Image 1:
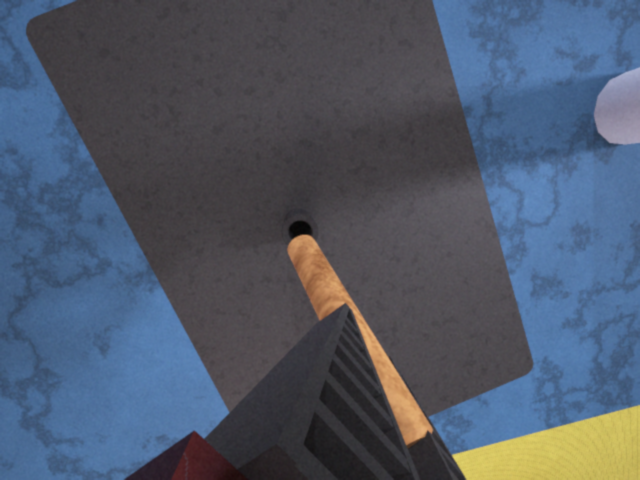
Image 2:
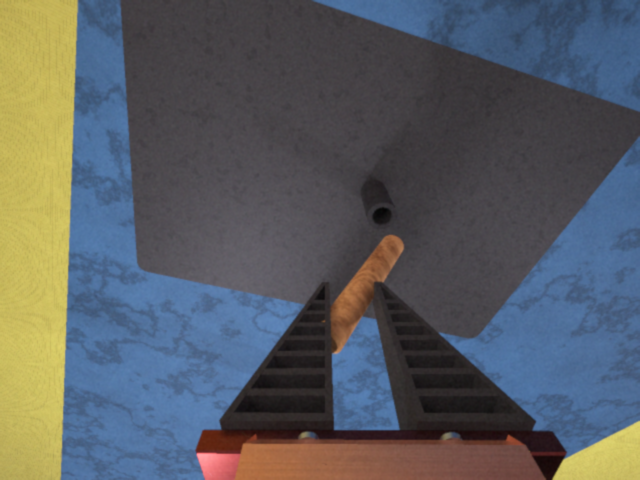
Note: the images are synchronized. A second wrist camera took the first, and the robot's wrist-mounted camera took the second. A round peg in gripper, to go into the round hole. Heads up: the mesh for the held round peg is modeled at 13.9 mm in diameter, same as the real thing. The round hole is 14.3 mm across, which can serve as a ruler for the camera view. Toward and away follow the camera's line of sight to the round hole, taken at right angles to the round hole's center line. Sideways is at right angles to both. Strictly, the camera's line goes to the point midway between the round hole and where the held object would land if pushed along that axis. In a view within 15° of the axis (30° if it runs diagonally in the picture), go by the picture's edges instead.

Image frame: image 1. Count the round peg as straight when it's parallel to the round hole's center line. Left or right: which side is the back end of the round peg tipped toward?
Right
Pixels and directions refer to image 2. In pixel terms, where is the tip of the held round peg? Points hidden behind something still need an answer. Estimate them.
(393, 244)
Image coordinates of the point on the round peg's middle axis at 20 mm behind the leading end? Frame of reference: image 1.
(315, 272)
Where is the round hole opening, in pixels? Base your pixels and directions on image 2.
(382, 216)
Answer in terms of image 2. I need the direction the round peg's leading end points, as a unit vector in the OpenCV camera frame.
[0.49, -0.43, 0.75]
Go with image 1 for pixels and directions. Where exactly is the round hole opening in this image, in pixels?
(300, 232)
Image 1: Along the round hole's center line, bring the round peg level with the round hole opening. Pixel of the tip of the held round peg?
(298, 233)
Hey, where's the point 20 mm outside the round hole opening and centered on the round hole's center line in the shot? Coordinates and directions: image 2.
(387, 229)
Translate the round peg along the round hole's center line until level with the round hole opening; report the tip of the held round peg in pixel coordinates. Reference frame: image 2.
(382, 215)
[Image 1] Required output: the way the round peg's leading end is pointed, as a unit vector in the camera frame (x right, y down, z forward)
[-0.35, -0.54, 0.77]
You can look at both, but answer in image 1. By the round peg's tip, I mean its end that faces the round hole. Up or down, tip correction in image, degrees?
Down 24°
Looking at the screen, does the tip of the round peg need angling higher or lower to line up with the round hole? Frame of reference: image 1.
Lower
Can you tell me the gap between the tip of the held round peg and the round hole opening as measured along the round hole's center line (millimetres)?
40
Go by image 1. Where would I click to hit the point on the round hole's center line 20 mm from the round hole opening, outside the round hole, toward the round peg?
(301, 237)
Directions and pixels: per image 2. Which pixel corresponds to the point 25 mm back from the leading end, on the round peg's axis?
(379, 263)
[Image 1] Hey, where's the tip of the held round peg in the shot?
(300, 245)
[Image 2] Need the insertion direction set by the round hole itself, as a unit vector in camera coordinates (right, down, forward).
[0.01, -0.52, 0.85]
